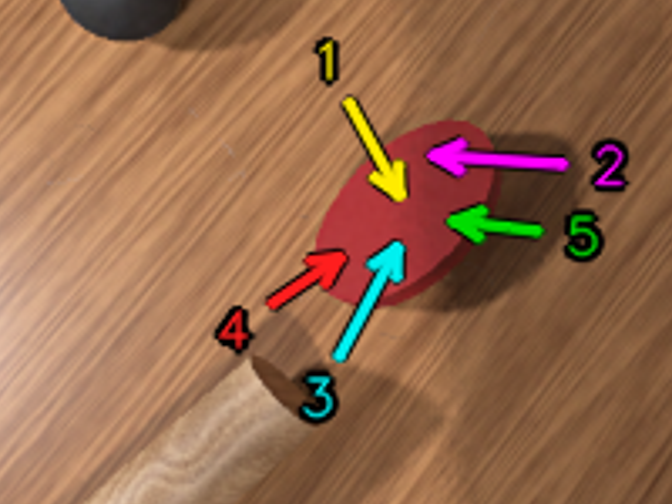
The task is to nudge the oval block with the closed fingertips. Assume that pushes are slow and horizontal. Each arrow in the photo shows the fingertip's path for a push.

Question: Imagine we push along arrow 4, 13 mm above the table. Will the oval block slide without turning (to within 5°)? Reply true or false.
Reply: true

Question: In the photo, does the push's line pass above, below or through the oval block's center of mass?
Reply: Through it

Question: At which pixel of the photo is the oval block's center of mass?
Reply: (411, 214)

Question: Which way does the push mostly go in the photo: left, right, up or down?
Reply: right
